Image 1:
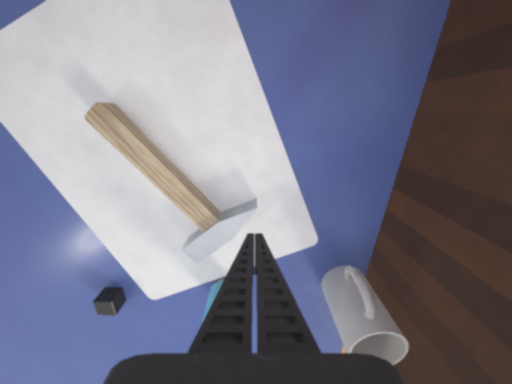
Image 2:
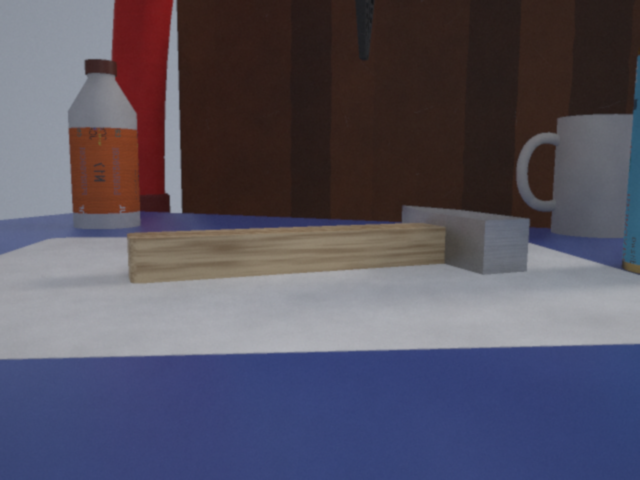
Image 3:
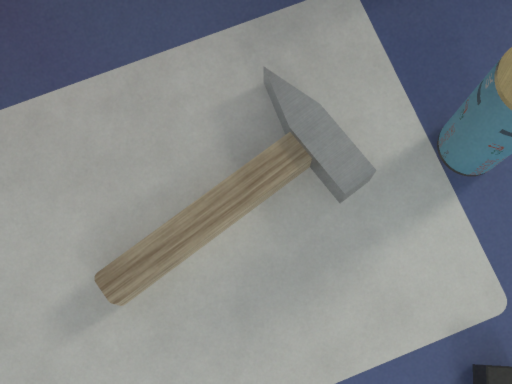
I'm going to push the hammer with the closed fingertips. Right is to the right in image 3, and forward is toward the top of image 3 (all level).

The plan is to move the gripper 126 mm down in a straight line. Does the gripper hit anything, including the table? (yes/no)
no
